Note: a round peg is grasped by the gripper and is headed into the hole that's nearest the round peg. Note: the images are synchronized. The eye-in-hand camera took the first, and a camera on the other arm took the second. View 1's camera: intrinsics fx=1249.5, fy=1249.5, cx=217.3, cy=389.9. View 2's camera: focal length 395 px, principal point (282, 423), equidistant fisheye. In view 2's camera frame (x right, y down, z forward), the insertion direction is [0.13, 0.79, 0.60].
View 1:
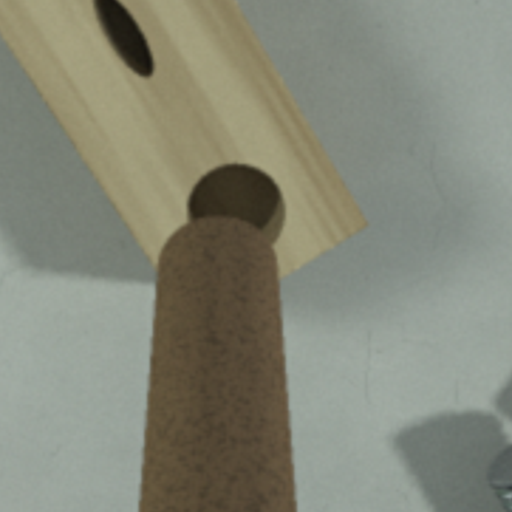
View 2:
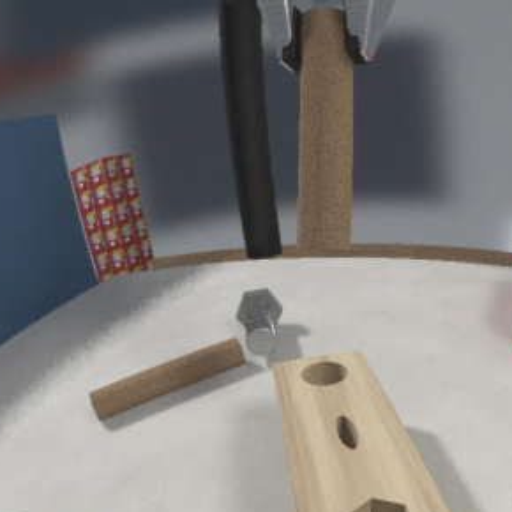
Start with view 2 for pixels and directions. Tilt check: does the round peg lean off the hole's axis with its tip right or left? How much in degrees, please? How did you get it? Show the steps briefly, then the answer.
Tip at (323, 250)
50 mm back along its center line: (326, 121)
If it were straight, that would be at (307, 112)
The difference has a component of 19.3 px right
At about 2.93 px/mm, that's 19.3 / 2.93 = 6.6 mm
Its tail end leans asin(6.6 / 50) = 8° that way, so its tip points left
Answer: left, 8°
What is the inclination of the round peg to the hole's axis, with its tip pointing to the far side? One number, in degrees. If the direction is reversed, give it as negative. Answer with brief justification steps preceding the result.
If it were straight, the round peg would be seen about 77° from end-on
It's seen about 94° from end-on
Its tail end leans 94 - 77 = 17° to the far side, so its tip points to the near side
Answer: -17
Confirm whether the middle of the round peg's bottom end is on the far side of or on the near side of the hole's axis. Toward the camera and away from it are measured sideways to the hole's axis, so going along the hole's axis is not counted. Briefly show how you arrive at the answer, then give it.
Tip at (323, 250), hole at (324, 373)
Gap along the axis ≈ 52.1 mm
Pushed straight in, it lands at (334, 375)
Its miss has a component of 2.6 px to the near side
Scale that way ≈ 1.22 px/mm
Offset = 2.6 / 1.22 = 2.1 mm
Answer: near side
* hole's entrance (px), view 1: (236, 213)
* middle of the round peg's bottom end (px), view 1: (217, 269)
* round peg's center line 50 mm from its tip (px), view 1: (217, 472)
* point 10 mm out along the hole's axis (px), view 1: (237, 222)
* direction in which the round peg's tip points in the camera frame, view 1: [0.00, -0.59, 0.81]
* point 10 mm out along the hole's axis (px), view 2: (322, 351)
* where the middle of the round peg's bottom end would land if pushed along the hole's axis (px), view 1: (213, 211)
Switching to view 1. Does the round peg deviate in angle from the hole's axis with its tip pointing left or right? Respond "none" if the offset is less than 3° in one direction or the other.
none
